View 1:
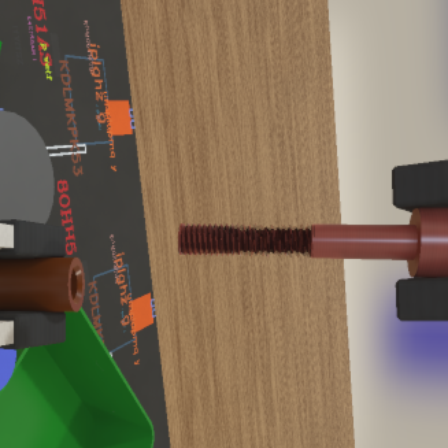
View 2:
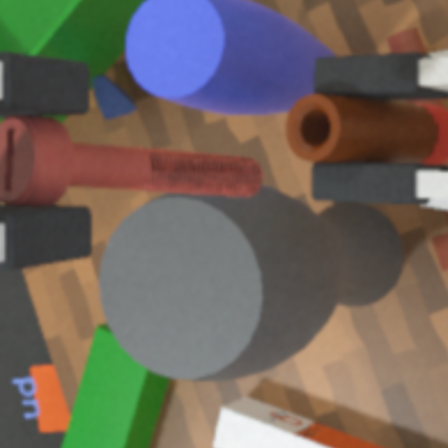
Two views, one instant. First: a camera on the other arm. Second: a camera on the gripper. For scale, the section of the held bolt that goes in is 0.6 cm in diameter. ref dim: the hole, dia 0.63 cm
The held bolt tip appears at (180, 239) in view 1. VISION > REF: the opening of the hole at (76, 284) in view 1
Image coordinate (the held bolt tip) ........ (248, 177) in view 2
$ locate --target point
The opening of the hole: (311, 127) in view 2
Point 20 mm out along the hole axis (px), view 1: (175, 284)
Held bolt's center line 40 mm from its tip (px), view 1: (429, 242)
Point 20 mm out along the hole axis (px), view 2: (228, 122)
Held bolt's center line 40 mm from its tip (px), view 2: (31, 161)
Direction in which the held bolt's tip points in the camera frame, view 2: [0.79, 0.05, 0.61]
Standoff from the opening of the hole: 0.0218 m
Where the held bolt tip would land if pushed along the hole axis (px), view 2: (341, 178)
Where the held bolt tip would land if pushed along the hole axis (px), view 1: (67, 242)

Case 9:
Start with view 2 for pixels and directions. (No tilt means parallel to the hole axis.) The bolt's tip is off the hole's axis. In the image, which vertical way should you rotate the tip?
Up

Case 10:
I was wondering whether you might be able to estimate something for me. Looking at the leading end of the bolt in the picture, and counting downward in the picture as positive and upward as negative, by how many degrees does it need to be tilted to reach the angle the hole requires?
-2°

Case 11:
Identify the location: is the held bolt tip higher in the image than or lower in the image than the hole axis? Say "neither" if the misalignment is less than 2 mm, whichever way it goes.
Lower

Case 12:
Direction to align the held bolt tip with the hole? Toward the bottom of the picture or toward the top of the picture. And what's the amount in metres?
Up, 0.0081 m

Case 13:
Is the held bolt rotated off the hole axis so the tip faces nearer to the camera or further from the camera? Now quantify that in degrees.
0 degrees

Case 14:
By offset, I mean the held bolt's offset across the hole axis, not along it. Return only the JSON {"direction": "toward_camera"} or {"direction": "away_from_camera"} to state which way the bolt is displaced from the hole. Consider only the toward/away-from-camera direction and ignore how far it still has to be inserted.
{"direction": "toward_camera"}

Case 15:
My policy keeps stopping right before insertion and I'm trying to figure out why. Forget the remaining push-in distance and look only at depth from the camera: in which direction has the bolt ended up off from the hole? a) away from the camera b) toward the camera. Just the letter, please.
b

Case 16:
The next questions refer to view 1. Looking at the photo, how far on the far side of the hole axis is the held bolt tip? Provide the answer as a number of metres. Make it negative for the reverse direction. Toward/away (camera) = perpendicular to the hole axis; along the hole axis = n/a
-0.0058

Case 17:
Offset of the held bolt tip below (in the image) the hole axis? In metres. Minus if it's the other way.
-0.0085

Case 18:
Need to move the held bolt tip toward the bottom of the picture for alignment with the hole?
Yes
